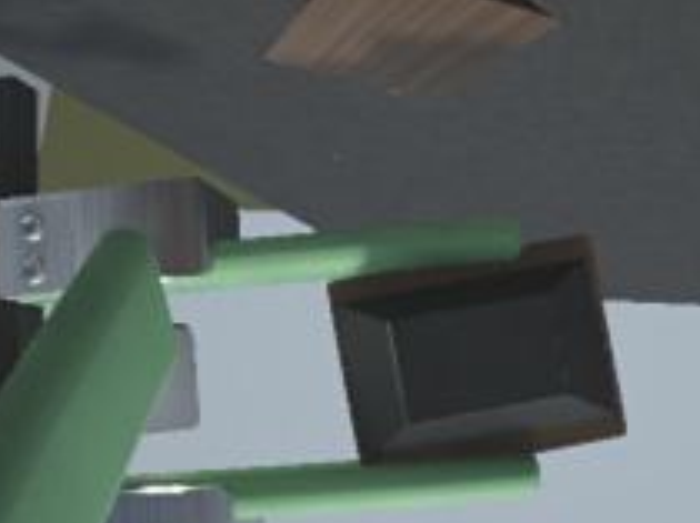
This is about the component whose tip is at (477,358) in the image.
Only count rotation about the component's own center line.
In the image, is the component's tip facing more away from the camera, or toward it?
toward
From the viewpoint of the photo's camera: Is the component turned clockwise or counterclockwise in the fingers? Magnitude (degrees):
counterclockwise, 6°
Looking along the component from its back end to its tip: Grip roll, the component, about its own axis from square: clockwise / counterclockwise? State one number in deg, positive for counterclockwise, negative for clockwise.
-6
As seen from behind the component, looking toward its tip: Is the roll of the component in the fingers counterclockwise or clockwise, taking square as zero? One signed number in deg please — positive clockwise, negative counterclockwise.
6
